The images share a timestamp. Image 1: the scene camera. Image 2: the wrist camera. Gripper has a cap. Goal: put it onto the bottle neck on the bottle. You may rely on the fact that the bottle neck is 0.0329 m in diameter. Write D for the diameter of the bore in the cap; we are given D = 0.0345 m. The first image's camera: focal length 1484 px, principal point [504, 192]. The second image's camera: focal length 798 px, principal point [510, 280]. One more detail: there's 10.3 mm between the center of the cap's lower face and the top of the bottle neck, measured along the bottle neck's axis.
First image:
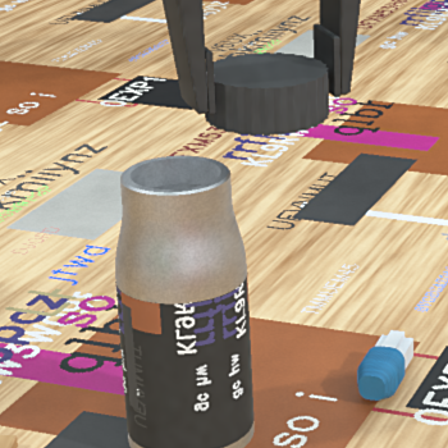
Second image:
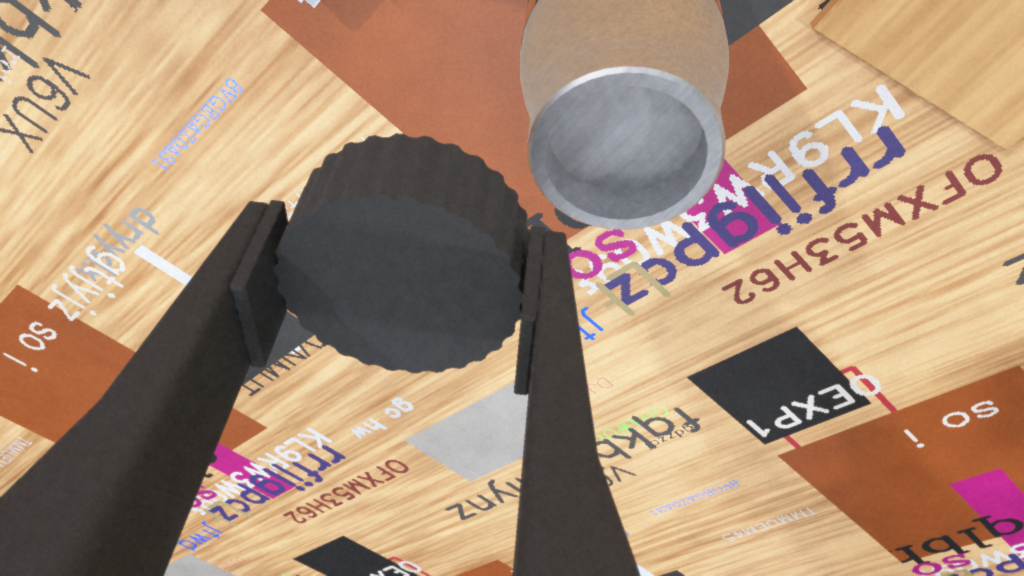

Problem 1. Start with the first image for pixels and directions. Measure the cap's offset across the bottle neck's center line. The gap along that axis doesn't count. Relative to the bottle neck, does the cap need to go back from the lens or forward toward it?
Forward toward the lens, 21 mm.
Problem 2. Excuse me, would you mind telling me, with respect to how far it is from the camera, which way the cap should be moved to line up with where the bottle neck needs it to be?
Nearer the camera
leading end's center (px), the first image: [267, 115]
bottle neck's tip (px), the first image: [175, 173]
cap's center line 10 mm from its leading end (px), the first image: [266, 85]
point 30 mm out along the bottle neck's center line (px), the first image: [169, 78]
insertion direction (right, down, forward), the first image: [-0.02, 0.93, 0.36]
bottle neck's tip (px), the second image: [624, 157]
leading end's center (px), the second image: [415, 230]
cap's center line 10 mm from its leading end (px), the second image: [404, 271]
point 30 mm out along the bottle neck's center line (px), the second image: [628, 282]
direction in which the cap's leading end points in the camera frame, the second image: [0.09, -0.70, 0.71]
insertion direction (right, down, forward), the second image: [0.09, -0.70, 0.71]
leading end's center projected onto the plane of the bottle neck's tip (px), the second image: [425, 193]
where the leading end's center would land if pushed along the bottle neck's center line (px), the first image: [268, 145]
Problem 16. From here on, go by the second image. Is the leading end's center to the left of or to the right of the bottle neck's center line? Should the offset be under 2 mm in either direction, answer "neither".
left
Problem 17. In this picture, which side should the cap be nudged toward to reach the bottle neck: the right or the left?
It should be nudged toward the right.
